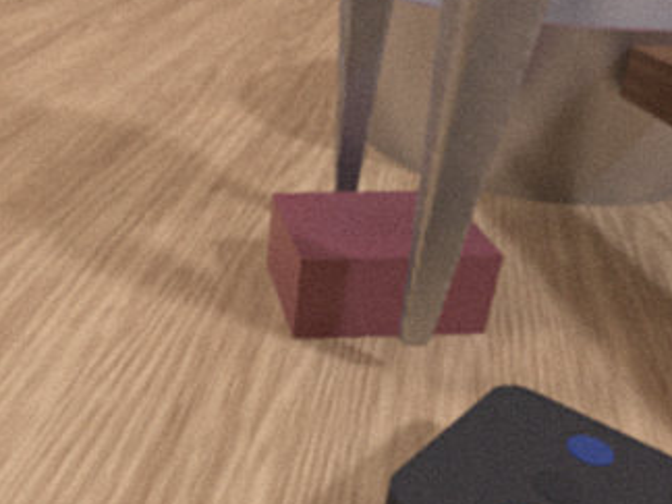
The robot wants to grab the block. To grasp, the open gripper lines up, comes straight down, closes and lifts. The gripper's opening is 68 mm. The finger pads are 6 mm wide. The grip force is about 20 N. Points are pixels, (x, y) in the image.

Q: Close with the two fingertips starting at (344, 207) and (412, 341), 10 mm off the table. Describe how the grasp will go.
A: It's held firmly, and lifts cleanly.
